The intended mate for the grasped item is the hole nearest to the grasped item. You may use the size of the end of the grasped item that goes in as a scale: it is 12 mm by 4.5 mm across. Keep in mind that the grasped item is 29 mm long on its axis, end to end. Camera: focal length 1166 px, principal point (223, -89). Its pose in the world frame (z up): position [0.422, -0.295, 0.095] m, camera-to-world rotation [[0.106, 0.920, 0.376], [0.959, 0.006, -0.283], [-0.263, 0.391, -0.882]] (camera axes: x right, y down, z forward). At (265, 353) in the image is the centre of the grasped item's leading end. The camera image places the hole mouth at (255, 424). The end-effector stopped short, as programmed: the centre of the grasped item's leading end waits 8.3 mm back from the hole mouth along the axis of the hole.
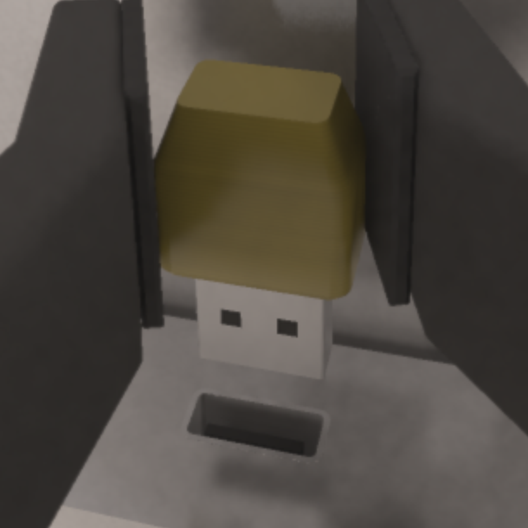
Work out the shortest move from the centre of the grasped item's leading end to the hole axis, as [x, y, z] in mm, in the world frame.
[-0.1, -0.9, 1.0]
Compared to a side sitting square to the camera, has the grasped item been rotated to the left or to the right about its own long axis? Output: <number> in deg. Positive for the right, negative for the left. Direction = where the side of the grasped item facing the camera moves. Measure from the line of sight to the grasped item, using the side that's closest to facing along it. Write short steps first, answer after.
Across its leading end, its midline runs from (204, 342) to (328, 364)
Square to the camera, that would run from (202, 353) to (329, 352)
So it's rolled about 14° to the left
Answer: -14
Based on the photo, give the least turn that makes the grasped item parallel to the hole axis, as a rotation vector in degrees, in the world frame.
[0, 0, 0]
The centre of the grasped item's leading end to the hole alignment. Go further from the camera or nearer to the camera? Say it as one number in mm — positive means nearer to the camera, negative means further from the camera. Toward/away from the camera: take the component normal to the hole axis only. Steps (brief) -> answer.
Leading end at (265, 353), hole at (255, 424)
Gap along the axis ≈ 8.3 mm
Pushed straight in, it lands at (267, 418)
Its miss has a component of 5.6 px further from the camera
Scale that way ≈ 8.21 px/mm
Offset = 5.6 / 8.21 = 0.7 mm
Answer: 0.7
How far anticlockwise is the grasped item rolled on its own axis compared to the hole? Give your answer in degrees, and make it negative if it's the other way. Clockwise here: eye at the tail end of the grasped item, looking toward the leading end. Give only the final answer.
0
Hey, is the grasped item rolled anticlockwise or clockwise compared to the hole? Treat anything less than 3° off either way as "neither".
neither
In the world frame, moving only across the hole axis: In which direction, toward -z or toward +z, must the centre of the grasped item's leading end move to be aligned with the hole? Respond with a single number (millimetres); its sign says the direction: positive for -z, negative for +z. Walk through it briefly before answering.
Move to the right ≈ -1.2 mm, along [0.07, 0.96, -0.25]
Move further from the camera ≈ -0.7 mm, along [-0.02, -0.25, -0.97]
z: -1.2 × -0.25 + -0.7 × -0.97 = 1.0 mm
Answer: -1.0
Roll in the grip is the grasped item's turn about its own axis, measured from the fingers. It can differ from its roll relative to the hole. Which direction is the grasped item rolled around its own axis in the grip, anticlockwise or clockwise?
Clockwise
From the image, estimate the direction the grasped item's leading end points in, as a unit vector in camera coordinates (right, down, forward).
[0.03, 0.92, 0.40]
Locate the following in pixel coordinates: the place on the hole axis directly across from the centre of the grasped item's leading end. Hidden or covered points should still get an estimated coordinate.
(253, 358)
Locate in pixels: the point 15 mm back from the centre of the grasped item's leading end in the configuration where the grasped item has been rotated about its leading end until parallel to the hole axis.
(262, 224)
